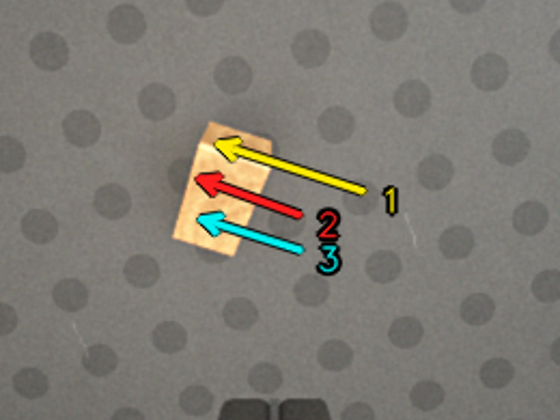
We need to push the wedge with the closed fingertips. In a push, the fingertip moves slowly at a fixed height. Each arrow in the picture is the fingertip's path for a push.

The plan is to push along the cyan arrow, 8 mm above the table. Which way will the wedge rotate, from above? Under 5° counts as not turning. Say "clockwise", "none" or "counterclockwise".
clockwise
